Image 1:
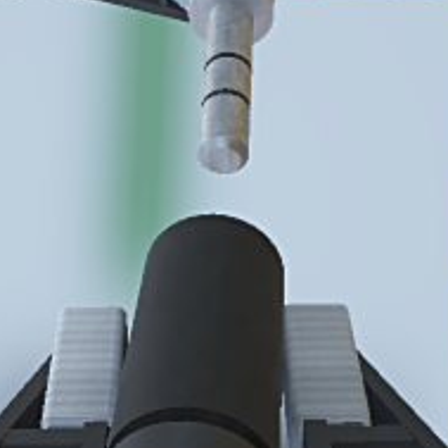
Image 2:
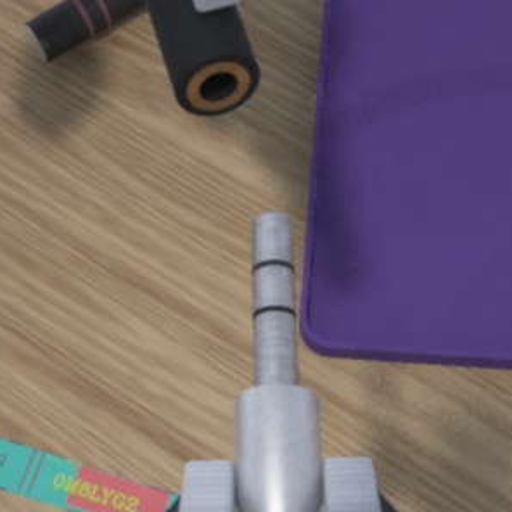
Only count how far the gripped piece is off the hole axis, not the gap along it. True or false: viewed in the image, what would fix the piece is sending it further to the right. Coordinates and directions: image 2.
False
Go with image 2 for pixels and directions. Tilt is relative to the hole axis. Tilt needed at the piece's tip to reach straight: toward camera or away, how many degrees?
Toward, 3°
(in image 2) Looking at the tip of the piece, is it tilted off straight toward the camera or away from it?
Away
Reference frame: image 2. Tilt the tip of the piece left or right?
Left
